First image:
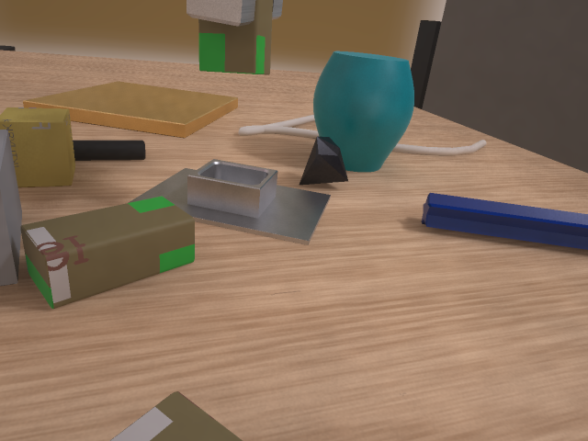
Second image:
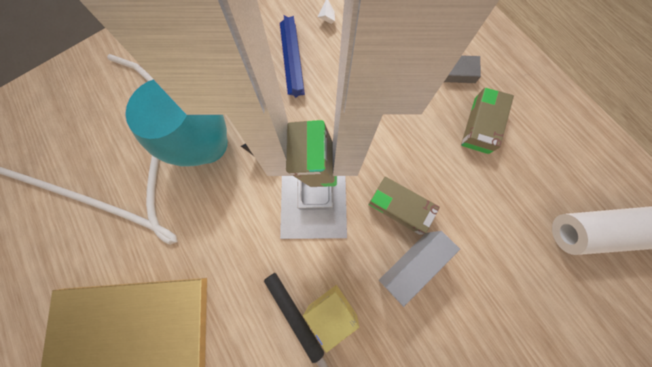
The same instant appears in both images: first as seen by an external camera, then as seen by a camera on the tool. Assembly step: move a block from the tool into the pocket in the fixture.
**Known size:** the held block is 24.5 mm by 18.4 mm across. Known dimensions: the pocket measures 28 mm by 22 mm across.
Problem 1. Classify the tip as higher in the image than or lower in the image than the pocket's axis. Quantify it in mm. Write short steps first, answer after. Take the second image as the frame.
Tip at (322, 167), pocket at (314, 186)
Gap along the axis ≈ 46.1 mm
Pushed straight in, it lands at (327, 184)
Its miss has a component of 2.4 px toward the top of the picture
Scale that way ≈ 1.2 px/mm
Offset = 2.4 / 1.2 = 2.0 mm
Answer: 2.0 mm higher

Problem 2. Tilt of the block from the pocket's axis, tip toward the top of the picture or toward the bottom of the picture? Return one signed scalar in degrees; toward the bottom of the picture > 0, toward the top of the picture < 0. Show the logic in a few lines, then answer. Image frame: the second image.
Tip at (322, 167)
30 mm back along its center line: (312, 155)
If it were straight, that would be at (318, 151)
The difference has a component of 3.9 px toward the bottom of the picture
At about 1.81 px/mm, that's 3.9 / 1.81 = 2.2 mm
Its tail end leans asin(2.2 / 30) = 4° that way, so its tip points toward the top of the picture
Answer: -4

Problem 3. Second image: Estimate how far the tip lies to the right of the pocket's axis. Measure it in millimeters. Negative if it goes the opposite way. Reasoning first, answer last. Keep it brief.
Tip at (322, 167), pocket at (314, 186)
Gap along the axis ≈ 46.1 mm
Pushed straight in, it lands at (327, 184)
Its miss has a component of 12.5 px to the right
Scale that way ≈ 1.23 px/mm
Offset = 12.5 / 1.23 = 10.2 mm
Answer: +10.2

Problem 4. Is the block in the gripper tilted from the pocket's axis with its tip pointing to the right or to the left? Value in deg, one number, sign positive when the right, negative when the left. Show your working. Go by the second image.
Tip at (322, 167)
30 mm back along its center line: (312, 155)
If it were straight, that would be at (318, 151)
The difference has a component of 5.2 px to the left
At about 1.9 px/mm, that's 5.2 / 1.9 = 2.7 mm
Its tail end leans asin(2.7 / 30) = 5° that way, so its tip points to the right
Answer: +5
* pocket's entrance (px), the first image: (234, 172)
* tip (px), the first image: (235, 72)
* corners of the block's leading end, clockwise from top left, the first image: (197, 70), (216, 71), (271, 74), (257, 74)
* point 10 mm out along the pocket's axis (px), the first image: (235, 152)
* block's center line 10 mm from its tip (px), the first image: (235, 46)
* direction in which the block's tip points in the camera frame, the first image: [-0.06, 0.95, 0.31]
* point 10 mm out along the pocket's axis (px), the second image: (313, 183)
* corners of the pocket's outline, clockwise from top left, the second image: (301, 170), (327, 169), (328, 203), (301, 204)
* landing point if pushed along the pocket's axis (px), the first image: (230, 179)

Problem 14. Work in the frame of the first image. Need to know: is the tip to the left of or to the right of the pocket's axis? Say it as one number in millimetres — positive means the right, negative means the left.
-1.8

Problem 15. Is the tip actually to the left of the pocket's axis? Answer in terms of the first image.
yes
